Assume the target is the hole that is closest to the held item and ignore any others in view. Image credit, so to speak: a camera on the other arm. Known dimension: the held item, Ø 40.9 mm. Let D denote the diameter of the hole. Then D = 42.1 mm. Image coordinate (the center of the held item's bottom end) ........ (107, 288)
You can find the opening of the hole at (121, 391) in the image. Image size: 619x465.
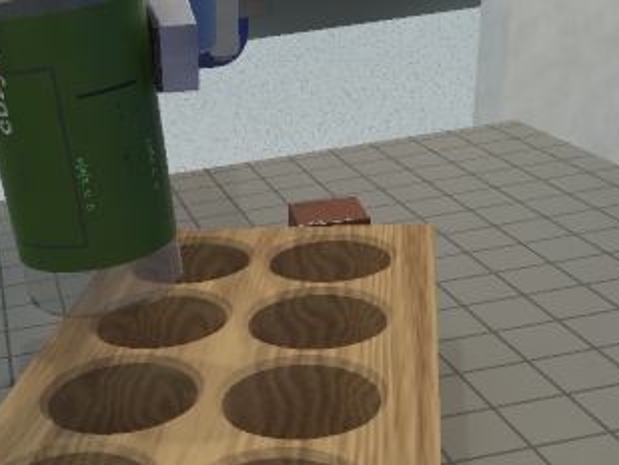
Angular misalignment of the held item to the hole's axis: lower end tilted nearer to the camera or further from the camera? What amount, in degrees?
nearer, 1 degree
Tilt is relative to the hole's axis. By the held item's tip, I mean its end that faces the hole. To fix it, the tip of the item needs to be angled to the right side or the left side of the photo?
It needs to be angled to the left side.
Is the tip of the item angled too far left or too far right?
Too far right
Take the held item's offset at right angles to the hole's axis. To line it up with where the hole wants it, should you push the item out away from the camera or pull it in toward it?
Pull in
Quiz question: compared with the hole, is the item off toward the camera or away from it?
Away from it
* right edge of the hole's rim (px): (196, 380)
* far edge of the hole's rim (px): (116, 358)
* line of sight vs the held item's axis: 69 degrees
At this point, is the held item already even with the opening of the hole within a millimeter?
no
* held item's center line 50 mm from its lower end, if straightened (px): (77, 87)
